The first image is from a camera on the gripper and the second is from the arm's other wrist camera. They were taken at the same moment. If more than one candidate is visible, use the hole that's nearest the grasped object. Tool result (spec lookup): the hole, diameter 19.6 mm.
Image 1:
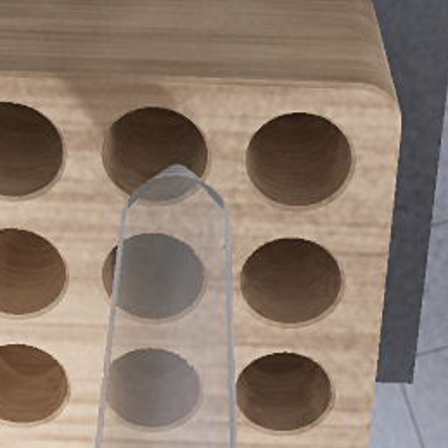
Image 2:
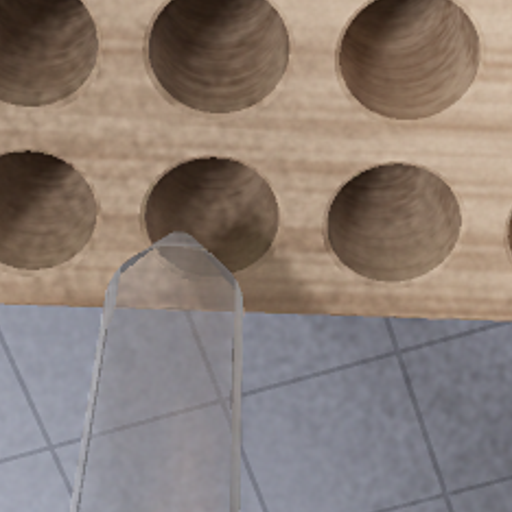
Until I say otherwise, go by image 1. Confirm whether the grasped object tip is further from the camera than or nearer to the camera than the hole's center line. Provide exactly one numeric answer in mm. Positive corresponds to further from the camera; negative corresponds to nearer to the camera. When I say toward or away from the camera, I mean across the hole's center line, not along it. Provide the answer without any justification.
-0.7
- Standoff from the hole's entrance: 7.4 mm
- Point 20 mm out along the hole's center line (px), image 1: (147, 212)
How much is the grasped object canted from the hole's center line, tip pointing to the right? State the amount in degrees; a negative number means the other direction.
-1
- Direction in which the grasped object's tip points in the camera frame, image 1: [-0.02, -0.42, 0.91]
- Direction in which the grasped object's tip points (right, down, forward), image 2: [0.02, -0.42, 0.91]
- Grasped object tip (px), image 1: (177, 175)
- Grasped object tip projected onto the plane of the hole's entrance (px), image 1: (179, 156)
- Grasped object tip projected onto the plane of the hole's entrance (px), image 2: (180, 221)
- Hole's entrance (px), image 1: (154, 157)
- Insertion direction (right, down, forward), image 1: [0.00, -0.42, 0.91]
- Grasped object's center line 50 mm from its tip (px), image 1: (170, 345)
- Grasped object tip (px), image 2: (179, 245)
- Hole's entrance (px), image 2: (212, 220)
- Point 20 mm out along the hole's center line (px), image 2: (211, 290)
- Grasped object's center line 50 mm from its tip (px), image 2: (160, 459)
